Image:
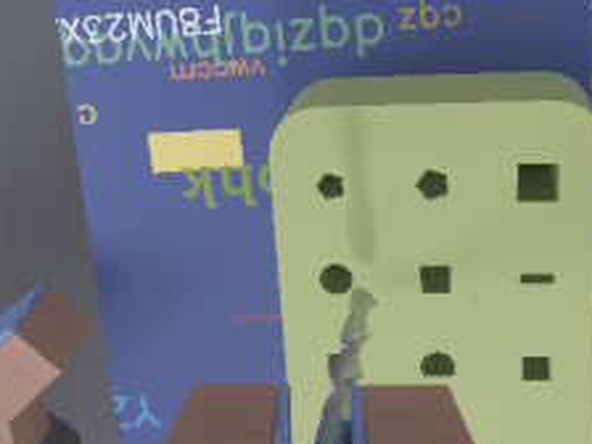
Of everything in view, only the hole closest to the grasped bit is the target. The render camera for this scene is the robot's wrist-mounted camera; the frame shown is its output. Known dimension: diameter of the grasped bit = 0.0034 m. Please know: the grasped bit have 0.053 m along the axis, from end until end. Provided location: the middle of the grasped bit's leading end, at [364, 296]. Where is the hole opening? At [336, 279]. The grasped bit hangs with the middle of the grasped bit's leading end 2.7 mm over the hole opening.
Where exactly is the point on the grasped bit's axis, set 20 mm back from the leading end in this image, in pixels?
[346, 380]
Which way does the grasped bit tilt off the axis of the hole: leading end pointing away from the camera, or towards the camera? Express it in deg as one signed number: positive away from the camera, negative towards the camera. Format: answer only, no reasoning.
0.2
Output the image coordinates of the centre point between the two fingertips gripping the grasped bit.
[320, 429]
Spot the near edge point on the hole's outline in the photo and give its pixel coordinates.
[340, 264]
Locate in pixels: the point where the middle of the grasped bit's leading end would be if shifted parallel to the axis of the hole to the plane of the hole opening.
[366, 287]
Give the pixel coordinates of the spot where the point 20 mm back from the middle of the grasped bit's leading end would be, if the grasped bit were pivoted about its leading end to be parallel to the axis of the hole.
[346, 380]
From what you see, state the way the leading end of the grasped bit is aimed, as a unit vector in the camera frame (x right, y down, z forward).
[0.13, -0.33, 0.94]
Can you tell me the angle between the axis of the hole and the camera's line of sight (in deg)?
25.6
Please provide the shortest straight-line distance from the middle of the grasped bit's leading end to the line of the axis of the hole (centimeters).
0.39
